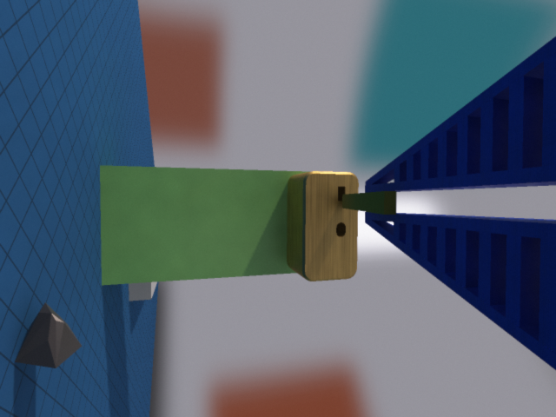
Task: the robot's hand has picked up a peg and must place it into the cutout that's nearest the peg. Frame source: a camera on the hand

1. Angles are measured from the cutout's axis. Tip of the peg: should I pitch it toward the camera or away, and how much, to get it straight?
Toward, 17°
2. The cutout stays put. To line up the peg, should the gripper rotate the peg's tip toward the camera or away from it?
Rotate the tip 17° toward the camera.
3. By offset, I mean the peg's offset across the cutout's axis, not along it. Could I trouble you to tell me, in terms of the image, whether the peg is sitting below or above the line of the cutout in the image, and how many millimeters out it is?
Below, 4.6 mm
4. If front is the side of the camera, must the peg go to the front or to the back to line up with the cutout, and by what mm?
To the front, 2.7 mm.
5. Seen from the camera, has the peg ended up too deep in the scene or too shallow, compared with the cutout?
Too deep
